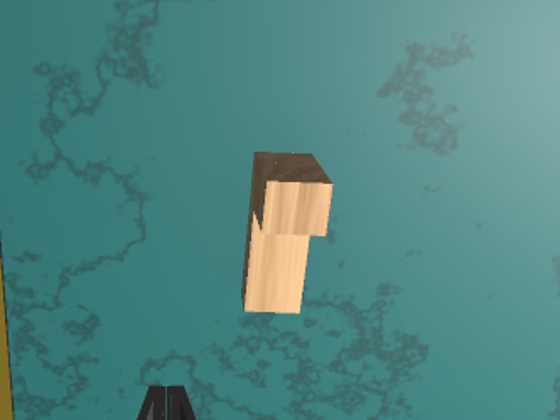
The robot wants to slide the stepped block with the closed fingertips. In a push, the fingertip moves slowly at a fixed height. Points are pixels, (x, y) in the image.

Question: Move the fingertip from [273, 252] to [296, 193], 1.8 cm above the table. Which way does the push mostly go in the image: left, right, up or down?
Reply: up

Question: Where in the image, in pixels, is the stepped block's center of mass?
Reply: [281, 222]

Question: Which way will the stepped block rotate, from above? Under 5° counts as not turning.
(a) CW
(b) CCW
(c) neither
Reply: c
